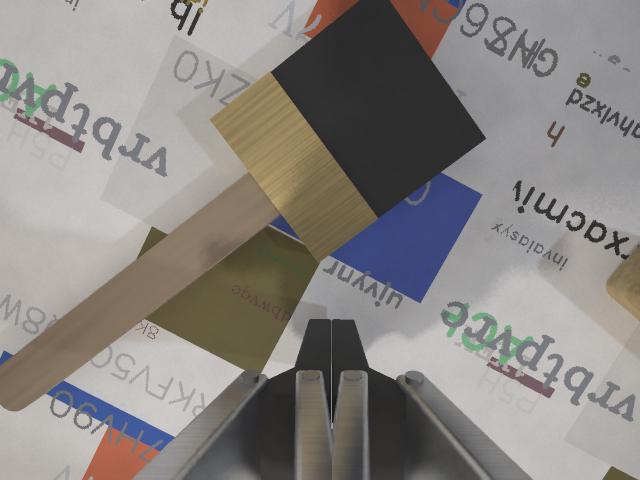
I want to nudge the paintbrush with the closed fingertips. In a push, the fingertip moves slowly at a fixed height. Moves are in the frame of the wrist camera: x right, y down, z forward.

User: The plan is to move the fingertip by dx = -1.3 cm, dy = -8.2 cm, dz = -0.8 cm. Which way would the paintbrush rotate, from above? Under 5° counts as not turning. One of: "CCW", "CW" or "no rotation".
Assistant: CCW

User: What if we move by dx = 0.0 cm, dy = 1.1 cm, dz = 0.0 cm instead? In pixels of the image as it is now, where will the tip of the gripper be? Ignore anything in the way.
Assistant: (331, 378)

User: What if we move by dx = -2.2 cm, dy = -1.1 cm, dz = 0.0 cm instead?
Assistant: (273, 318)

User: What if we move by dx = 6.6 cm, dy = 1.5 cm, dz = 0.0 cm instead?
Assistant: (508, 389)

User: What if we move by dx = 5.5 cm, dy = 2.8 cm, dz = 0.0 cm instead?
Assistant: (479, 424)

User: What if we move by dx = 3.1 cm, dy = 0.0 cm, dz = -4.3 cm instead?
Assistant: (455, 395)

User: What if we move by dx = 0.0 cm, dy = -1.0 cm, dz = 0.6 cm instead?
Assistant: (331, 319)
